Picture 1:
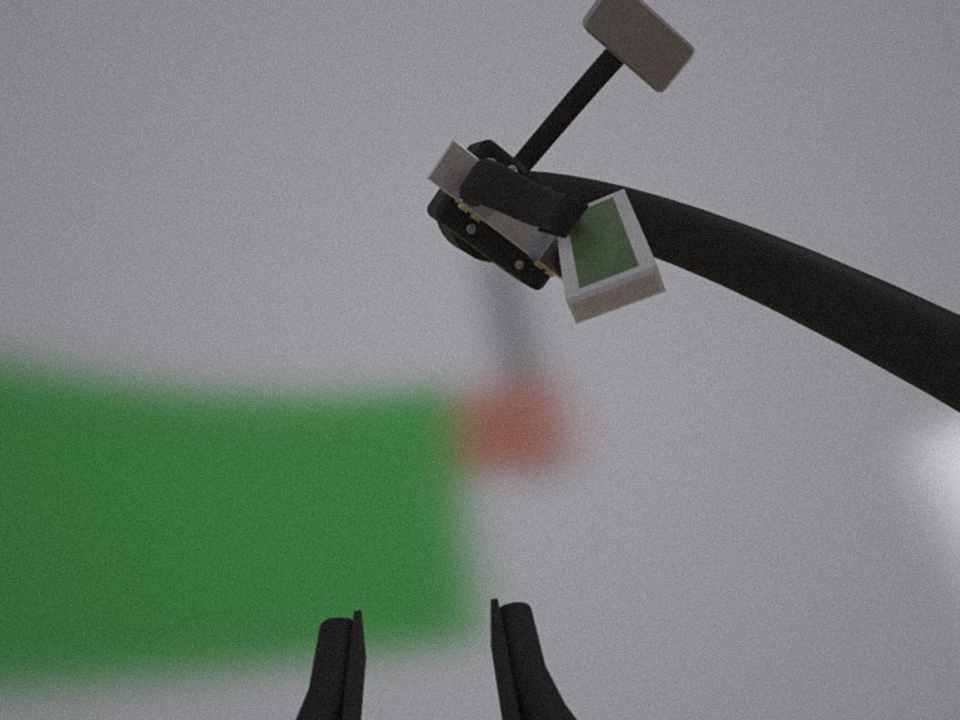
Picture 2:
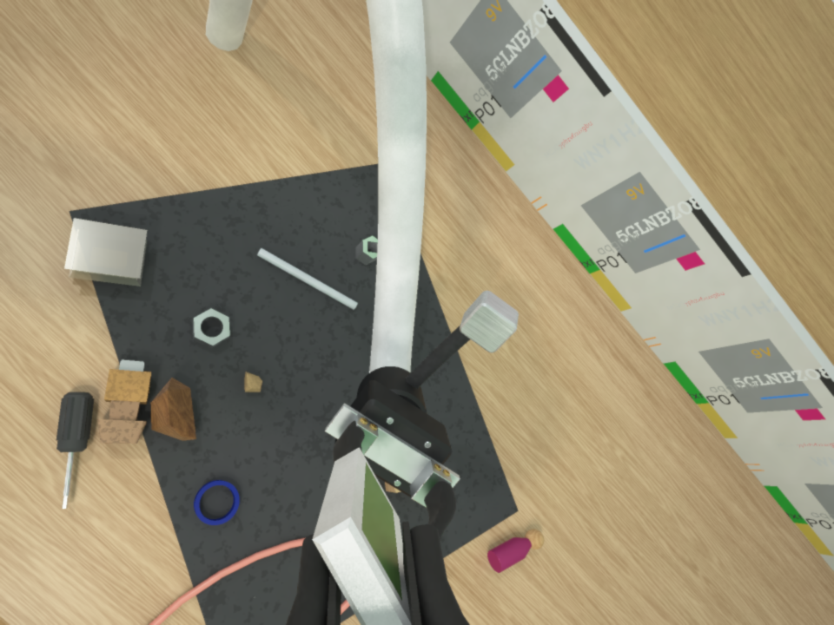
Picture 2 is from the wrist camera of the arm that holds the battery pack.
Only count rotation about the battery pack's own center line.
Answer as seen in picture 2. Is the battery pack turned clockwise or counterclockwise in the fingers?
Counterclockwise

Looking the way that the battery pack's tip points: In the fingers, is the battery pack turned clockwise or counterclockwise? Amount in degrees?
Counterclockwise, 26.6 degrees
